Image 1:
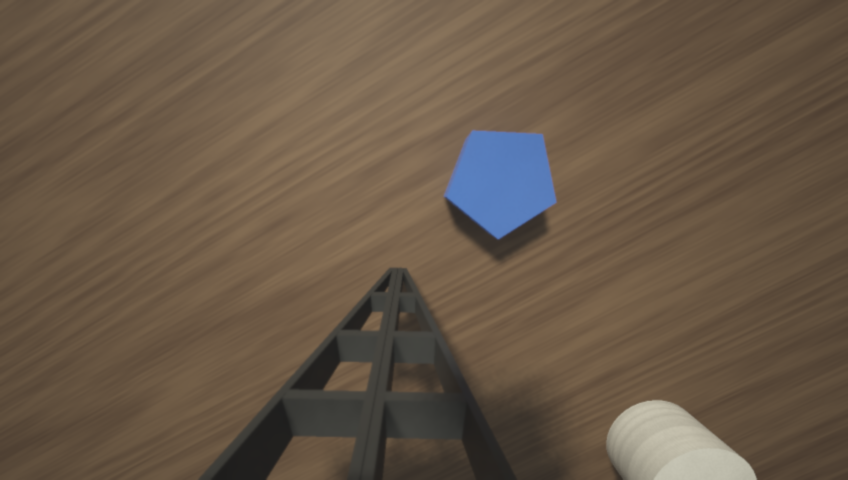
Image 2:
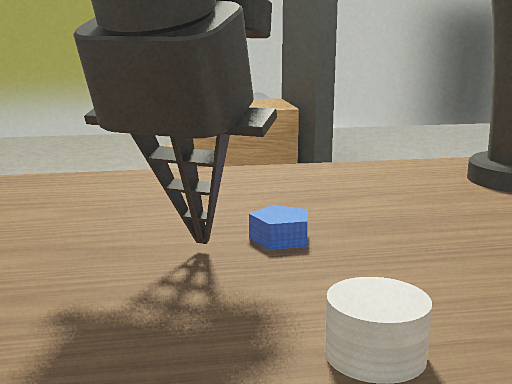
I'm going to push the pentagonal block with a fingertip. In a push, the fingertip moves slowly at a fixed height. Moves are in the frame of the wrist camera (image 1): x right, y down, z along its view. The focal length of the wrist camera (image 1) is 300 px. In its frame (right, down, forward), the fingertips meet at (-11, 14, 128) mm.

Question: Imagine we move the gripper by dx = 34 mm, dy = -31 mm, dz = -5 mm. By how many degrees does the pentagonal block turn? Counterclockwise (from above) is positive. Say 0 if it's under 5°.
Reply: 0
